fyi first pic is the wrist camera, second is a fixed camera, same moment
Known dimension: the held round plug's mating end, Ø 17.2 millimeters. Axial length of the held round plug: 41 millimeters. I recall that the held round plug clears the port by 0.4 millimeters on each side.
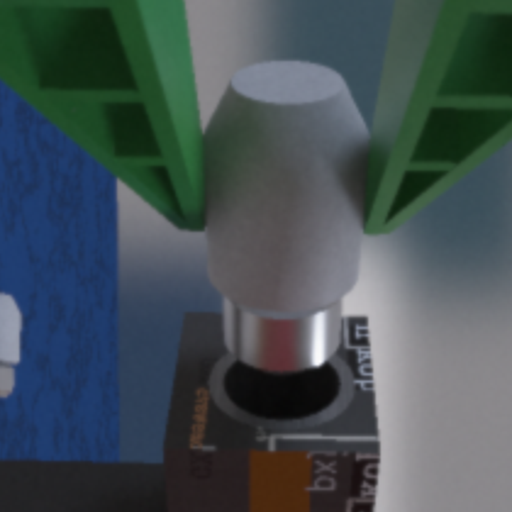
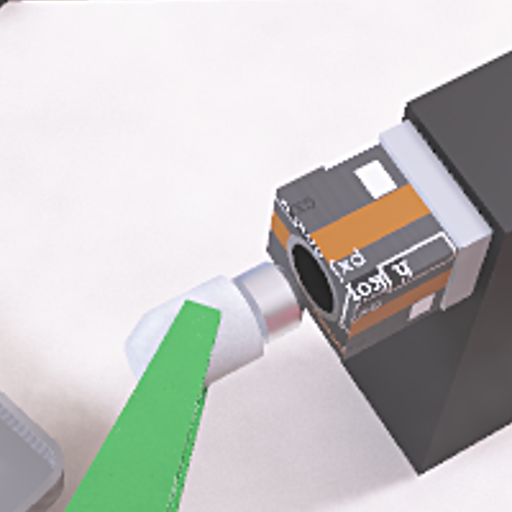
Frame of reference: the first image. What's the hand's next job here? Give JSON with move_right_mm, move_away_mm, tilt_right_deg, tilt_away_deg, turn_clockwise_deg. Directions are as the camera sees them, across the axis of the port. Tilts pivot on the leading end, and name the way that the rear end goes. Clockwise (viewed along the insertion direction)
{"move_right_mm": 0.2, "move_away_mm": -0.1, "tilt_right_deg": 0, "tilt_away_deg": 0, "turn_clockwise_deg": 0}

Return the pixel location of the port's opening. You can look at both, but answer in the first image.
(282, 382)

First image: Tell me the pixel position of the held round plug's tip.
(281, 349)

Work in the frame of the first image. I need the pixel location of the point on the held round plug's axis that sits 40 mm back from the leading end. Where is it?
(287, 87)

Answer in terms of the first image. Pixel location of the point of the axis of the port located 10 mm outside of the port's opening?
(283, 328)

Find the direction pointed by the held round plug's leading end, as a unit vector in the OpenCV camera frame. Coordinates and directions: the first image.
[-0.01, 0.77, 0.64]

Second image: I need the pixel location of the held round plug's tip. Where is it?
(290, 289)

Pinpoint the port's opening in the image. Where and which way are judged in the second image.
(313, 278)

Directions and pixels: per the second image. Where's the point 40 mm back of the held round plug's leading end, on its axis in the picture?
(141, 367)

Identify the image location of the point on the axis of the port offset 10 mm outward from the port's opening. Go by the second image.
(277, 297)

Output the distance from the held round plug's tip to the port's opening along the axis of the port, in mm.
6.1 mm

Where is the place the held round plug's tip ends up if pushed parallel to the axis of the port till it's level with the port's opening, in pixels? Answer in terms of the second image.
(312, 278)

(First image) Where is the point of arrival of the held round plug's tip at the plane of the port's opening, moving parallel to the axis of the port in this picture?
(280, 381)

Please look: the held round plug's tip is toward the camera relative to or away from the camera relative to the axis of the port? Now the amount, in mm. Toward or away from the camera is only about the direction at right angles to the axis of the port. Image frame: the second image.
away, 0.2 mm
